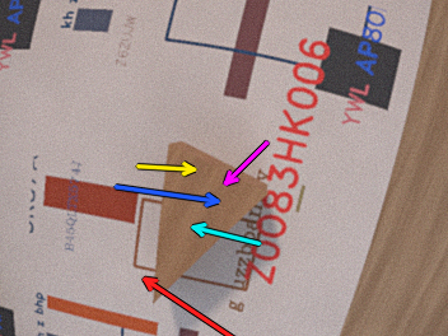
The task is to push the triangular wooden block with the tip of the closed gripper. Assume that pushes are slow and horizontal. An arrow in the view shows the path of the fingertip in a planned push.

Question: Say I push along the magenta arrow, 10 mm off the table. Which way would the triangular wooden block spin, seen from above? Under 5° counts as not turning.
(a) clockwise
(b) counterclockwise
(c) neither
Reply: c
